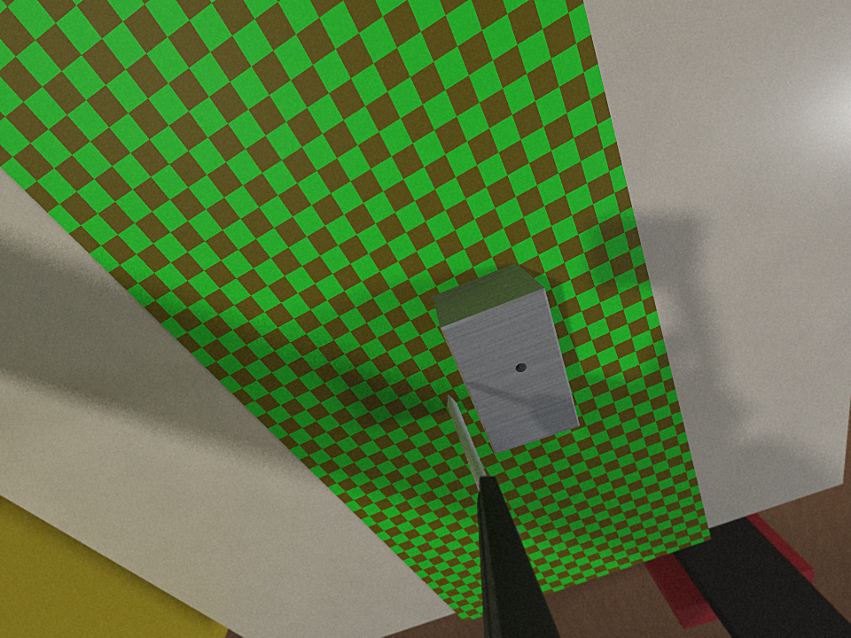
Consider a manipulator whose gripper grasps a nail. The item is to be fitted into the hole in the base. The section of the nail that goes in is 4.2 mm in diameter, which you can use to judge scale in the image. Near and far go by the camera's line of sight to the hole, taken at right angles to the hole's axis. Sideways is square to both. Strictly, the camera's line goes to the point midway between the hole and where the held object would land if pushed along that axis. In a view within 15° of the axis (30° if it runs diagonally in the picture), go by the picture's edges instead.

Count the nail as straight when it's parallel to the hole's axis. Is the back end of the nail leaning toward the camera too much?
No

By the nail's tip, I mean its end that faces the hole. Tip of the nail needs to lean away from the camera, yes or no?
Yes

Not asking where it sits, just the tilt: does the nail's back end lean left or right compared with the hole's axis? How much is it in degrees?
right, 6°

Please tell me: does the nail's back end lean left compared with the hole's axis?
no

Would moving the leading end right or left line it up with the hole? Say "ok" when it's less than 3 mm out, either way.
right

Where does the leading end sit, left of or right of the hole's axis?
left
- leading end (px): [448, 395]
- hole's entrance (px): [521, 367]
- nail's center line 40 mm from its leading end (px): [478, 473]
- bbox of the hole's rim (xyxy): [515, 363, 526, 372]
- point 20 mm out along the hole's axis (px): [536, 394]
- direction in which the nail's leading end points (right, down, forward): [-0.17, -0.42, 0.89]
